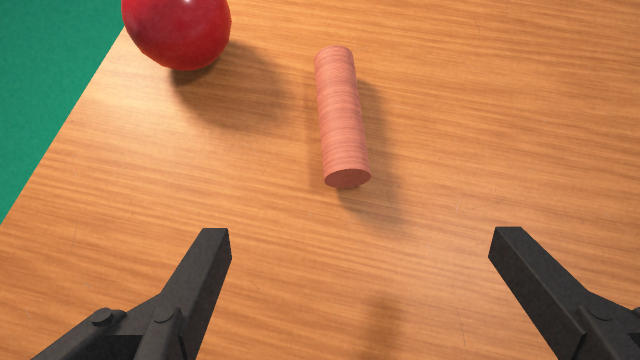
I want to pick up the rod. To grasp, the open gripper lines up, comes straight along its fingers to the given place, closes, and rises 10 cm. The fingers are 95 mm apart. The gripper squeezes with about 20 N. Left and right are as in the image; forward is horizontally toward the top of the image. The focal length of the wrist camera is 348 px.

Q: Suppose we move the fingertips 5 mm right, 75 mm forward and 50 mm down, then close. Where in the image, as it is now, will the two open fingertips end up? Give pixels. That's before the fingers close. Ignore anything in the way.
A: [272, 138] and [435, 137]

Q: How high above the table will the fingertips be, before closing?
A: 21 mm

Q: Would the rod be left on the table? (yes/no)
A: no
